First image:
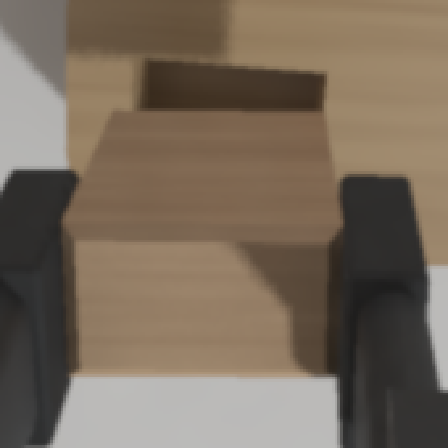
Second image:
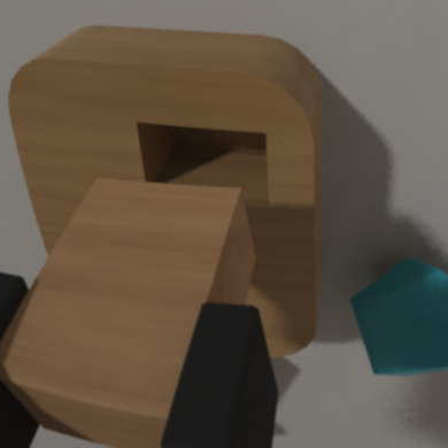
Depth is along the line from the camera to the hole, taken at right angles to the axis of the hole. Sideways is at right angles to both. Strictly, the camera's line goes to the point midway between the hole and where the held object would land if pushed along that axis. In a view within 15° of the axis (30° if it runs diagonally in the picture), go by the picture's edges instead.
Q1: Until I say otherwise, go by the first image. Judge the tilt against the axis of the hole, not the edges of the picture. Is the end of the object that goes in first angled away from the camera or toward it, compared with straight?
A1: away
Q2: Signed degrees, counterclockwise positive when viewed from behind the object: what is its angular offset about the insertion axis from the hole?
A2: +4
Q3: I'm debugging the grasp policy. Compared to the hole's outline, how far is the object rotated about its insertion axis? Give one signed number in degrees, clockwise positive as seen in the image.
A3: -4°
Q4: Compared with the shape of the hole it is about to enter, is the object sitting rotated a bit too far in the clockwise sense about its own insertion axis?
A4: No
